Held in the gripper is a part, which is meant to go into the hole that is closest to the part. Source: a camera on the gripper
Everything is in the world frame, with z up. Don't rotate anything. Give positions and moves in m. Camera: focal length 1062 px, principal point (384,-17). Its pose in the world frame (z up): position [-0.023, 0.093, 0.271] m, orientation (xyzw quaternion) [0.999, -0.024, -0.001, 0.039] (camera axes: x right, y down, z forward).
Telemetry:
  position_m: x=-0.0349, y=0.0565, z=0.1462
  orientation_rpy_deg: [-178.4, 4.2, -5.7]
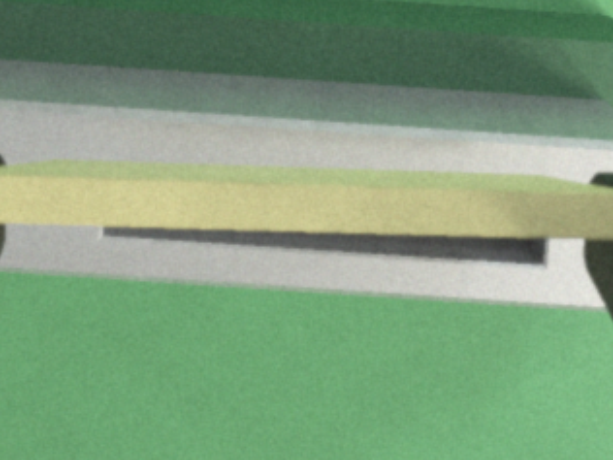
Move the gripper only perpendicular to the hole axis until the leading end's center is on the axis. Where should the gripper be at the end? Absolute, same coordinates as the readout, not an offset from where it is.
x=-0.0332, y=0.0442, z=0.1462
